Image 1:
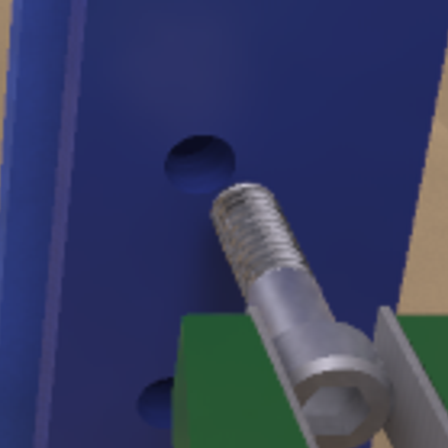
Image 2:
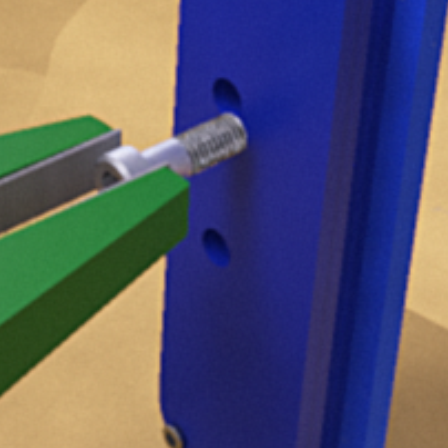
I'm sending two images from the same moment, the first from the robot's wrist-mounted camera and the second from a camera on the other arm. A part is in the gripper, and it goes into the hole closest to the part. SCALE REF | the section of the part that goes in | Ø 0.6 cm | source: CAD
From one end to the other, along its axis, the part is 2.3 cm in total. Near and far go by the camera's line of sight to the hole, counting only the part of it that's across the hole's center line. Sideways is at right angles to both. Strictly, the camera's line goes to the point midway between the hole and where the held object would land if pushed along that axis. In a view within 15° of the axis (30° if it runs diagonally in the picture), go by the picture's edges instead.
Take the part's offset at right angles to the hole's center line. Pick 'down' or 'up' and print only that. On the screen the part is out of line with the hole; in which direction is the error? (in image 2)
down
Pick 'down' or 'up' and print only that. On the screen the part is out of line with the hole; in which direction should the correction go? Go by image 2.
up
